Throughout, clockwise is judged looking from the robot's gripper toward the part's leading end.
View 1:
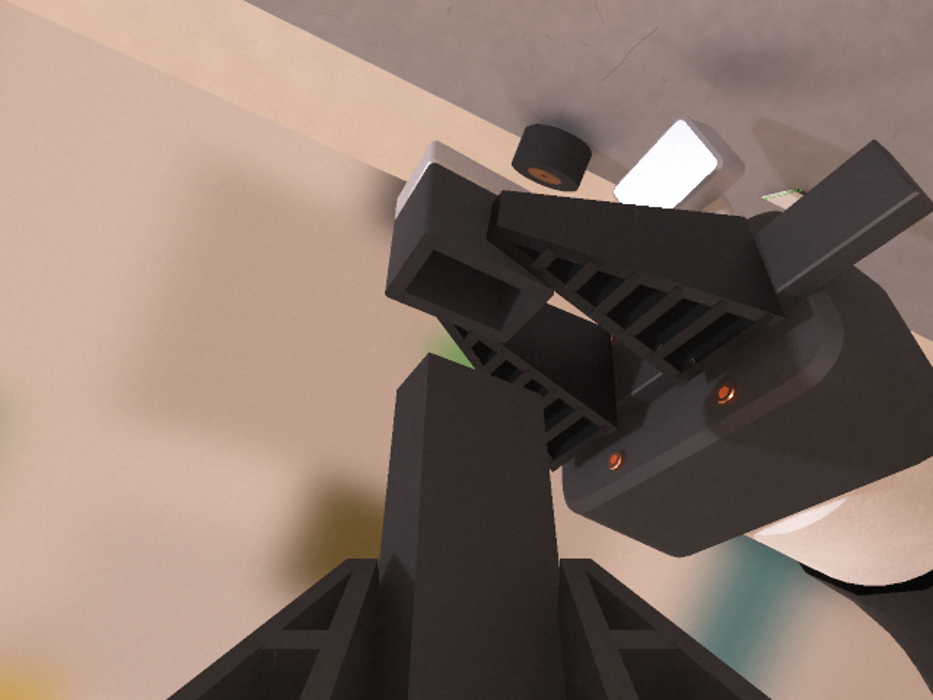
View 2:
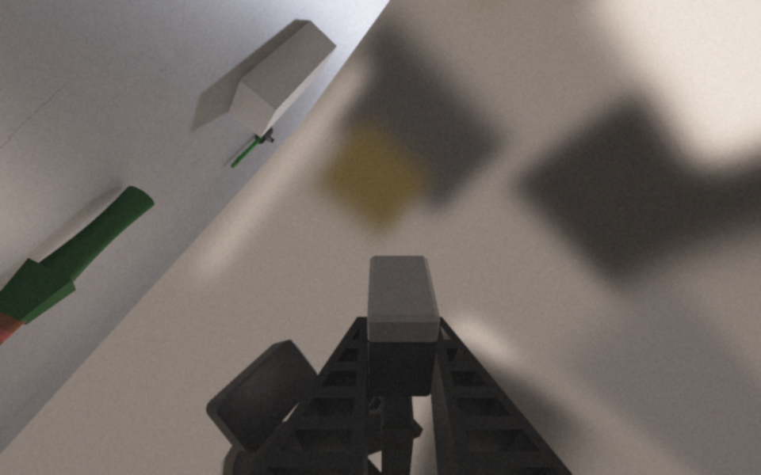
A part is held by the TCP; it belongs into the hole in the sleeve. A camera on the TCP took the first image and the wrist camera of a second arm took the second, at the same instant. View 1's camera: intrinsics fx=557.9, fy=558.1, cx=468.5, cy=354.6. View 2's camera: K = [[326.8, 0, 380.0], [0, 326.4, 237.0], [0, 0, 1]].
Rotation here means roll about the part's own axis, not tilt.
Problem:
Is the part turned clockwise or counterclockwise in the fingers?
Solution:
clockwise
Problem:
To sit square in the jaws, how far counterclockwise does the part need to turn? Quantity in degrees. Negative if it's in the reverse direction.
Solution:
31.2
